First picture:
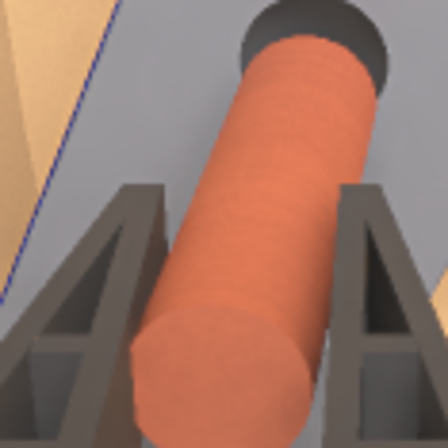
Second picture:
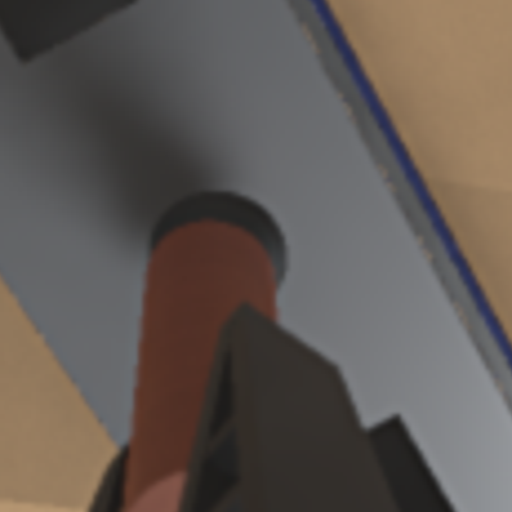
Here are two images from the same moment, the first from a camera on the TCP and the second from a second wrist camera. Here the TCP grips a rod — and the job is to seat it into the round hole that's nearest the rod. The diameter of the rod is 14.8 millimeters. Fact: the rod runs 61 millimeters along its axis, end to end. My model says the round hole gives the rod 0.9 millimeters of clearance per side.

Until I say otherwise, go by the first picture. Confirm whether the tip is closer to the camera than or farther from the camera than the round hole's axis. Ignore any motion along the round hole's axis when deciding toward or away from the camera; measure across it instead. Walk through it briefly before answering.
The first picture: tip at [307, 102], round hole at [314, 64]
The second picture: tip at [209, 282], round hole at [218, 256]
Let g be the gap along the axis, d the offset away from the first picture's camera, and s the offset to the right in the first picture
s ≈ 0.1 mm
In the first picture it looks 4.1 mm out along the axis: 0.37 g + 0.93 d = 4.1
In the second picture it looks 3.0 mm out along the axis: 0.37 g - 0.63 d + 0.68 s = 3.0
Solving: g = 9.2 mm, d = 0.7 mm
Final answer: Farther
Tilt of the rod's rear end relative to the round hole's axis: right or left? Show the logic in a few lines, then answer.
Tip at [307, 102]
50 mm back along its center line: [238, 322]
If it were straight, that would be at [261, 333]
The difference has a component of 25.2 px left
At about 12.13 px/mm, that's 25.2 / 12.13 = 2.1 mm
Its rear end leans asin(2.1 / 50) = 2° that way, so its tip points right
Final answer: Left
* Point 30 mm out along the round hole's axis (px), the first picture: [291, 176]
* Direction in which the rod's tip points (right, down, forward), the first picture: [0.07, -0.45, 0.89]
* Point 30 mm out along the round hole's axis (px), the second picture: [208, 362]
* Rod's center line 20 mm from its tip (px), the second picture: [209, 352]
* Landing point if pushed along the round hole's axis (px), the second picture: [212, 253]
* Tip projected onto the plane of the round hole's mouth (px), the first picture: [313, 70]
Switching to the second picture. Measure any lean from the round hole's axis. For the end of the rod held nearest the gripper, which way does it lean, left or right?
right
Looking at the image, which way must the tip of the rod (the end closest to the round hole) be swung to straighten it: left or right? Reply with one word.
right
